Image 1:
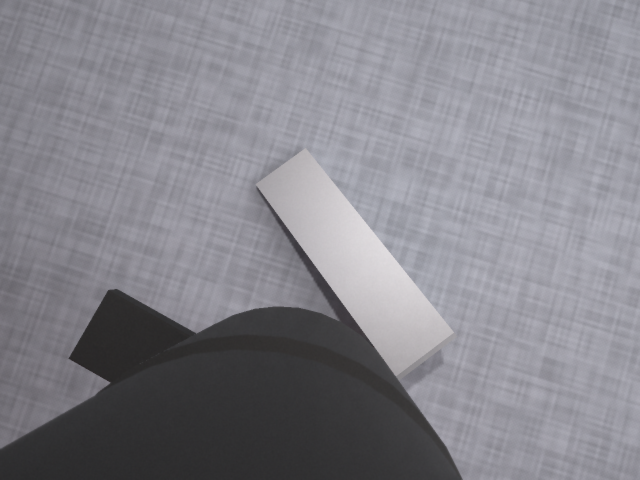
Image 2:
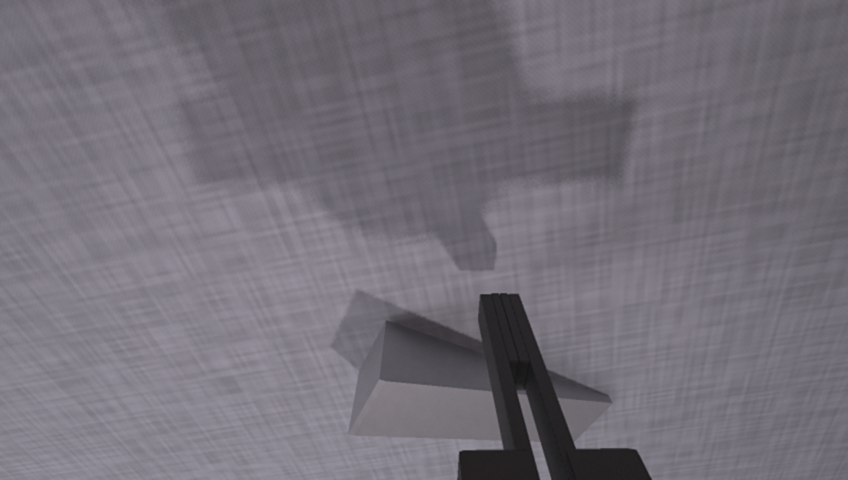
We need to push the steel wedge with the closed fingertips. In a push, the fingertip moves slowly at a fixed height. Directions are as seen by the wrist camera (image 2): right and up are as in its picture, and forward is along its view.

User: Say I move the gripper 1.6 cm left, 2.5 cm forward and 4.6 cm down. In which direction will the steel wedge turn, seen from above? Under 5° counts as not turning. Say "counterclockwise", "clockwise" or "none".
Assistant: counterclockwise

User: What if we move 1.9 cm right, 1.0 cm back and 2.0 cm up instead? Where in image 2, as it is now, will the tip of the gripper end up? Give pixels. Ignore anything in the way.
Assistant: [571, 242]

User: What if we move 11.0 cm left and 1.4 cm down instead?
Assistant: [149, 349]
